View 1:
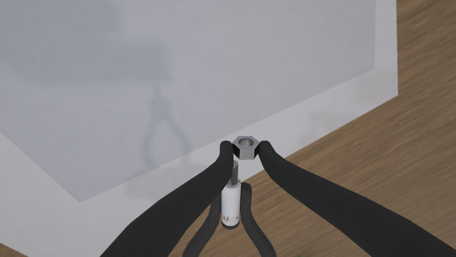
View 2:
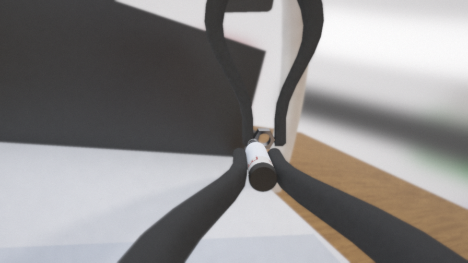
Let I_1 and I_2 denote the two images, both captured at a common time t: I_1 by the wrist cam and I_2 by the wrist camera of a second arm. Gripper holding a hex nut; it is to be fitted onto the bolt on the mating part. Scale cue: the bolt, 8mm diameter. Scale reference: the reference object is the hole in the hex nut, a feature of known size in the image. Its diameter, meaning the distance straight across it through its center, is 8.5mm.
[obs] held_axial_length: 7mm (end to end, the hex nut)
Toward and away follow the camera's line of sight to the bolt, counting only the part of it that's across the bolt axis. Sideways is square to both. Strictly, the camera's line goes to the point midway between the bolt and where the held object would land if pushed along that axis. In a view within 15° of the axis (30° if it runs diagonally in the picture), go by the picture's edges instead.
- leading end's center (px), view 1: (245, 152)
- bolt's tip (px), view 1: (231, 163)
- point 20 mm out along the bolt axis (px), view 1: (232, 132)
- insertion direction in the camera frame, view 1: [-0.01, 0.87, 0.49]
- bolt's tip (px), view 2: (253, 144)
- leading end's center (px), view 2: (264, 140)
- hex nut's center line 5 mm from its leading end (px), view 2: (263, 138)
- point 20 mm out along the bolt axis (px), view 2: (251, 136)
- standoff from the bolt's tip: 8 mm
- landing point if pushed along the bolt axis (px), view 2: (265, 143)
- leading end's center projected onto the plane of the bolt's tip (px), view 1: (244, 164)
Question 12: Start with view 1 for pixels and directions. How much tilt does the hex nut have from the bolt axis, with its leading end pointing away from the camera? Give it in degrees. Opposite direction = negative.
0.0
